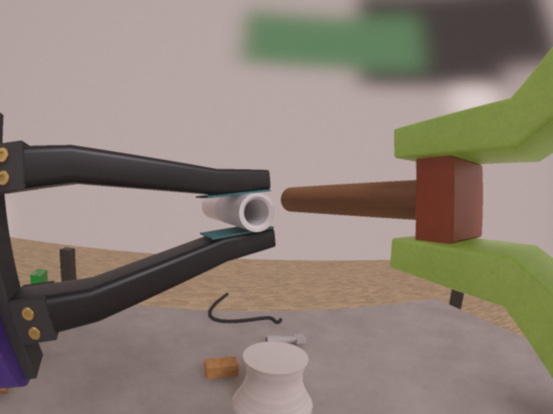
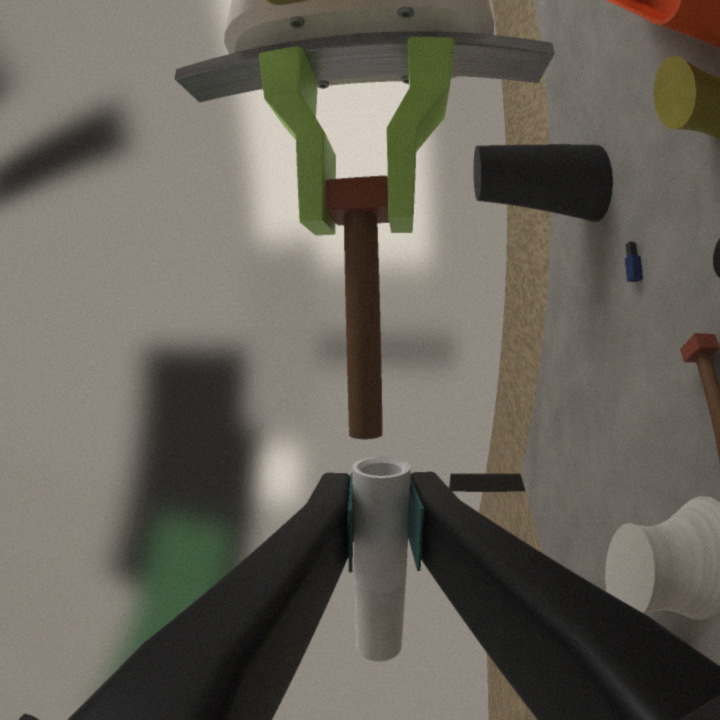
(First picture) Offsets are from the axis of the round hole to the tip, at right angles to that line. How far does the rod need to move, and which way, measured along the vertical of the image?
6.7 mm toward the bottom
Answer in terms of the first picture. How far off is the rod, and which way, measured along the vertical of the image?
6.7 mm toward the top
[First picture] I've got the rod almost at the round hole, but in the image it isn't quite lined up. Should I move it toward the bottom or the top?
bottom
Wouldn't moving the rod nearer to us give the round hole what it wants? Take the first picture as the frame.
Yes
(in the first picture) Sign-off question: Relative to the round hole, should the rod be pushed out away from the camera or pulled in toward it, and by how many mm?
In toward the camera, 12.9 mm
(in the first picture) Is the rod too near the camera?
No
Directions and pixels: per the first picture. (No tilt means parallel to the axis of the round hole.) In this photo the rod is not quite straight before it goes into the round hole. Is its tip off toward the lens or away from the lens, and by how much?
Toward the lens, 2°
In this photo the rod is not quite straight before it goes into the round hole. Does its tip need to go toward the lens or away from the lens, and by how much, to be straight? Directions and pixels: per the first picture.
Away from the lens, 2°
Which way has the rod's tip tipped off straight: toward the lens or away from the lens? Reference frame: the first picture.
Toward the lens, by 2°.
